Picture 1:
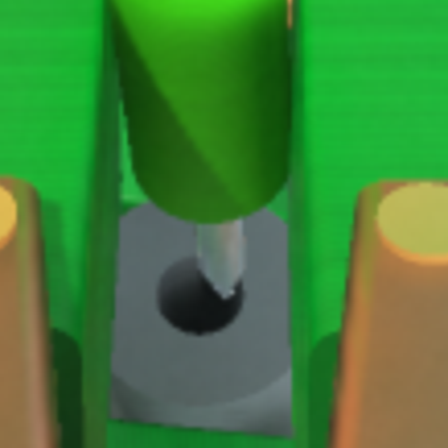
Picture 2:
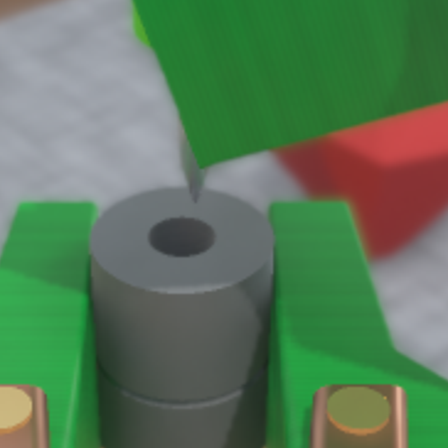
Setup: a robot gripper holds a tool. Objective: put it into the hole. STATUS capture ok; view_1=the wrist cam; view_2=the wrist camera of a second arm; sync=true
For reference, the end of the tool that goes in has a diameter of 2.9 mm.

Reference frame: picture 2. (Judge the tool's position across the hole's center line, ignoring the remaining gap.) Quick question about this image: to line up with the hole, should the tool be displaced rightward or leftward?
It should be displaced leftward.
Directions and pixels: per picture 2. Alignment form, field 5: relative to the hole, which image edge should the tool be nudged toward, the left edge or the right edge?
Left edge
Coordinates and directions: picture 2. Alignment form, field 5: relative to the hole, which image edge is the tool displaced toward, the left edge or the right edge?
Right edge
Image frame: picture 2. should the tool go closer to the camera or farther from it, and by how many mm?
closer to the camera, 2 mm
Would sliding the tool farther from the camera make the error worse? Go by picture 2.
Yes
